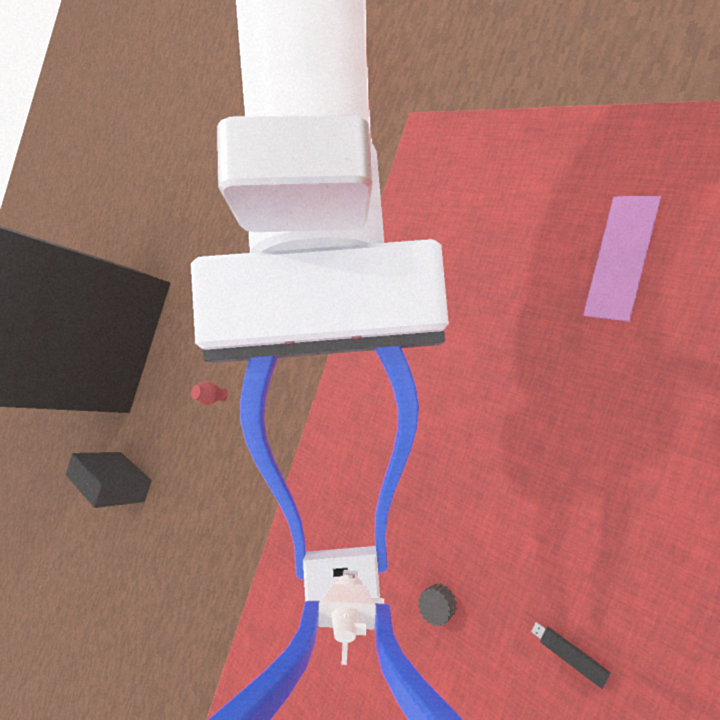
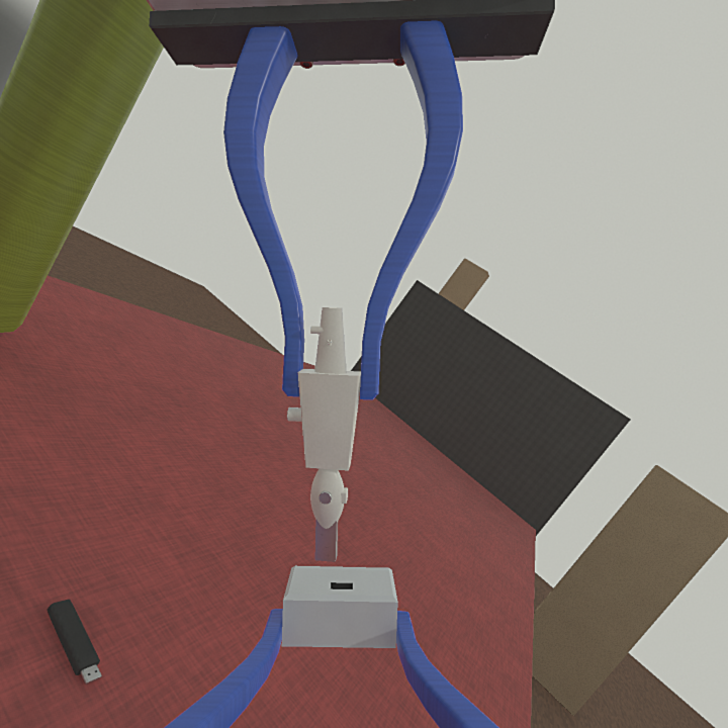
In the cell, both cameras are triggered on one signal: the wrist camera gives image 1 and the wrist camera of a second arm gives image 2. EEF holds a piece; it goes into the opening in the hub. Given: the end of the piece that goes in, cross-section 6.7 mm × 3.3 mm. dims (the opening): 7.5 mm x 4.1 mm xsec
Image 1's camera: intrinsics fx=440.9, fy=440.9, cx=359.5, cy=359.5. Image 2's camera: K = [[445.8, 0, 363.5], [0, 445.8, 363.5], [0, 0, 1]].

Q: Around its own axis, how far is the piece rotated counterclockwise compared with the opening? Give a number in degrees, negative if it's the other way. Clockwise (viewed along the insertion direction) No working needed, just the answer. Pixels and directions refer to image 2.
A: -7

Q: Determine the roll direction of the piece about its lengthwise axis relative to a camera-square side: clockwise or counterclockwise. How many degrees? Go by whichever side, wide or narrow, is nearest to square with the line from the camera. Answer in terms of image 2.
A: 10° clockwise

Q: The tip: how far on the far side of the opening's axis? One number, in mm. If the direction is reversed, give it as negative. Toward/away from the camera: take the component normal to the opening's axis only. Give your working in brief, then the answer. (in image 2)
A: Image 2: tip at x=326, y=558, opening at x=341, y=586
Image 1: tip at x=350, y=573, opening at x=340, y=572
Let g be the gap along the axis, d the offset away from image 2's camera, and s the offset to the right in image 2
s ≈ -5.5 mm
In image 2 it looks 8.0 mm out along the axis: 0.87 g + 0.49 d + 0.01 s = 8.0
In image 1 it looks 0.1 mm out along the axis: 0.3 g + 0.93 d + 0.21 s = 0.1
Solving: g = 10.4 mm, d = -2.0 mm
So: -2.0
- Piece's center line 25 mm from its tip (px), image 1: x=349, y=587
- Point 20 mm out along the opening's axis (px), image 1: x=338, y=587
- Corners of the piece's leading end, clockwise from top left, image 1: x=343, y=569, x=358, y=570, x=357, y=578, x=343, y=577
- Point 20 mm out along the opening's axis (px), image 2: x=343, y=527
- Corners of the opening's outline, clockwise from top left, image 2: x=330, y=582, x=352, y=583, x=352, y=589, x=330, y=589
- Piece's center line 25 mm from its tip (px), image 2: x=327, y=486
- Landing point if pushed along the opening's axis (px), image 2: x=325, y=589
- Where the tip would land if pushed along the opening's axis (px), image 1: x=351, y=566
